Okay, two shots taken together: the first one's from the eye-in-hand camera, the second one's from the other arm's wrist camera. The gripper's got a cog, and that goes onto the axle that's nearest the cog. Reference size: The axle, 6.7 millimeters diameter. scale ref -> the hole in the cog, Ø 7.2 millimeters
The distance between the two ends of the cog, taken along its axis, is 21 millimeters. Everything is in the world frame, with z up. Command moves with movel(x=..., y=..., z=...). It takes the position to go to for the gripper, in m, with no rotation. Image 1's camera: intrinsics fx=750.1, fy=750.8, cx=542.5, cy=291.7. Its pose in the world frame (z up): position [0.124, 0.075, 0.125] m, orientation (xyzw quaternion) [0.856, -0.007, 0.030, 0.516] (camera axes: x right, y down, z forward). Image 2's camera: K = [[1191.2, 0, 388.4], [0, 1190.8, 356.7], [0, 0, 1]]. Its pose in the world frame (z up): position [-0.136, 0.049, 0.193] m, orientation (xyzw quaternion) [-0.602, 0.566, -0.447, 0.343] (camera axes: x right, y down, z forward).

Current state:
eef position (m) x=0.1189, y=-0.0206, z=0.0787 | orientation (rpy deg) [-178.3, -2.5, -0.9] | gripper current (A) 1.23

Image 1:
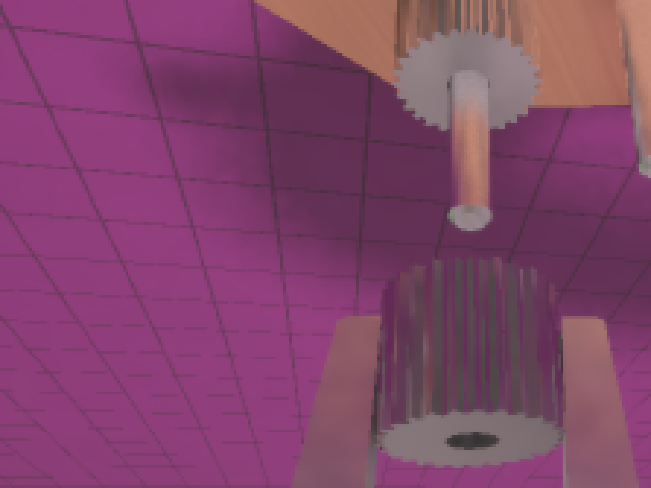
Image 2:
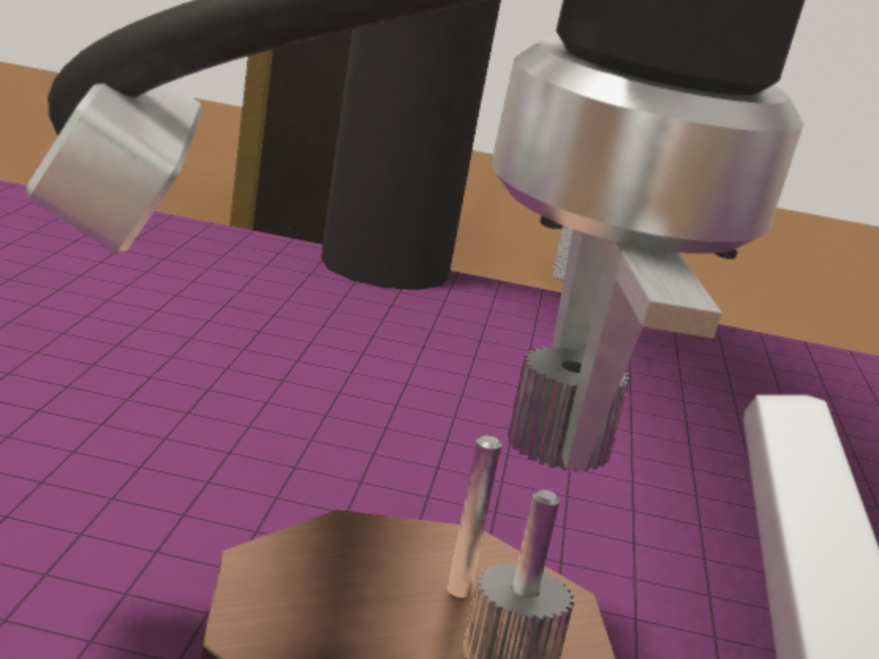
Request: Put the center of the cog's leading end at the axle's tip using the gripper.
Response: movel(x=0.1191, y=-0.0206, z=0.0655)
